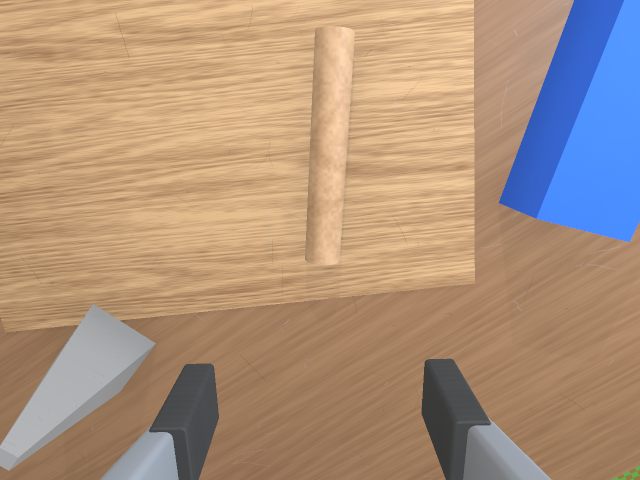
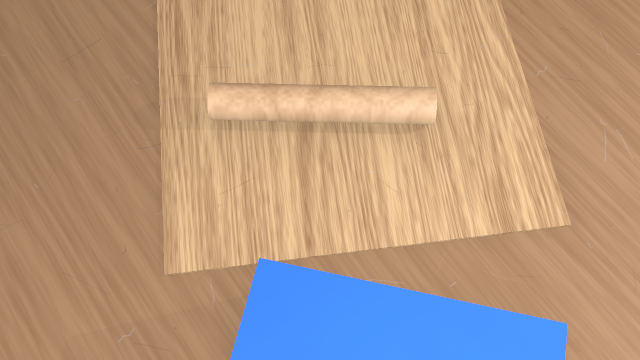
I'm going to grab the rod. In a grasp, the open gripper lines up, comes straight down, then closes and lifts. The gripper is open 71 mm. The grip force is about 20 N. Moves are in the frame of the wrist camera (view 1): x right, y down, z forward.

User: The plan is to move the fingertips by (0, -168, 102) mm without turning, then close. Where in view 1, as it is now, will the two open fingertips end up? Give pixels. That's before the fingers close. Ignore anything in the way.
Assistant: (261, 47) and (379, 45)

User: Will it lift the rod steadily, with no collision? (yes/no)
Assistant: yes

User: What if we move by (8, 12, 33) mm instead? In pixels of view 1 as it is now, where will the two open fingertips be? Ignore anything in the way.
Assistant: (256, 391) and (422, 388)

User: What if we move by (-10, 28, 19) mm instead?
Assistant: (205, 443) and (385, 440)
